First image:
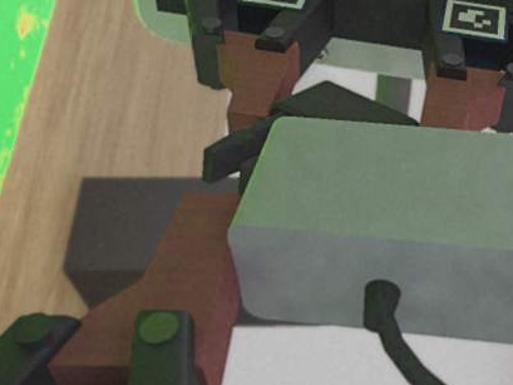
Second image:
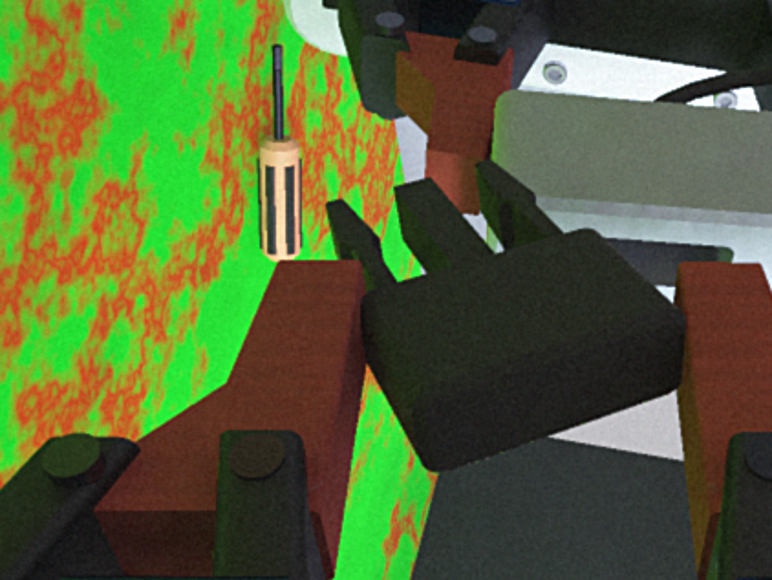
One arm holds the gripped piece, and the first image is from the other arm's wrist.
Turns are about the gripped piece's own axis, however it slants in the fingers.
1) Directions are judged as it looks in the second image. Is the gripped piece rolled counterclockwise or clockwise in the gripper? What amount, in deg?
5 degrees counterclockwise

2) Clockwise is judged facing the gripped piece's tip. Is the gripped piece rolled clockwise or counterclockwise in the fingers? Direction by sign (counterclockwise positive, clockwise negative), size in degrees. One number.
-5

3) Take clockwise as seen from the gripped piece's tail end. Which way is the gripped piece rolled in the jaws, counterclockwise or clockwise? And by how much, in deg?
5 degrees counterclockwise

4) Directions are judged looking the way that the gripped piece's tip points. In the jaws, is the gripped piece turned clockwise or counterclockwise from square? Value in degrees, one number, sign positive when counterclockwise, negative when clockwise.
5
